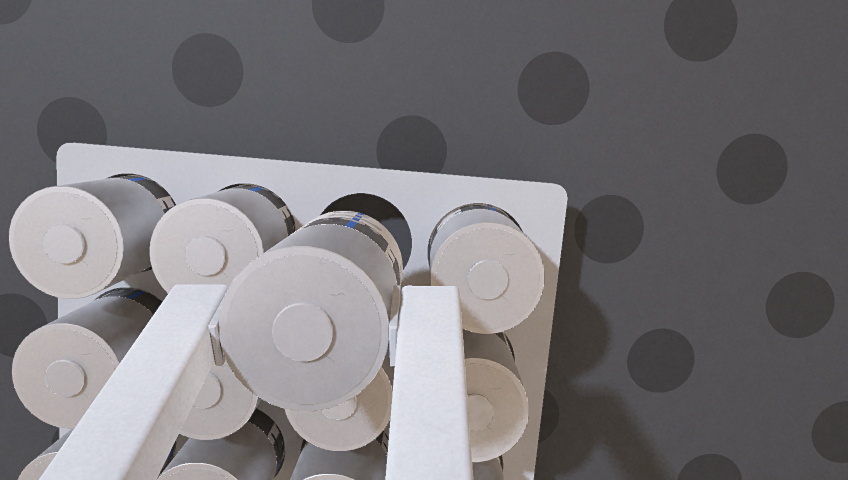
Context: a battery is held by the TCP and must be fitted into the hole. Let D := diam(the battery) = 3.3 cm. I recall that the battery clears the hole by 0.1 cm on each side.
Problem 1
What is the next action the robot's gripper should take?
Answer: It's lined up and straight, so slide it straight in.

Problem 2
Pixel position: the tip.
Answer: (345, 268)

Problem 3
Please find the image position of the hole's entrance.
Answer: (362, 243)

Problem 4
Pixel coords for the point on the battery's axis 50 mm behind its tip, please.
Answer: (313, 315)

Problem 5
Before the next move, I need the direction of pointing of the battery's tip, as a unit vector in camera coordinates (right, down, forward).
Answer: [0.01, -0.16, 0.99]

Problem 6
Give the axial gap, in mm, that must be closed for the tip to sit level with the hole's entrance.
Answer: Unclear when looking along the axis: roughly 27 to 51 mm. A look from the side would settle it.

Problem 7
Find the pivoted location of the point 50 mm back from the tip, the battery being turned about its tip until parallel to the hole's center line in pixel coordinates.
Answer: (313, 317)

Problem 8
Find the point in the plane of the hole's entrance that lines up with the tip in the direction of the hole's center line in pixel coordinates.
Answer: (361, 242)

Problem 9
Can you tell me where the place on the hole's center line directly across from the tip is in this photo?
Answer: (346, 268)
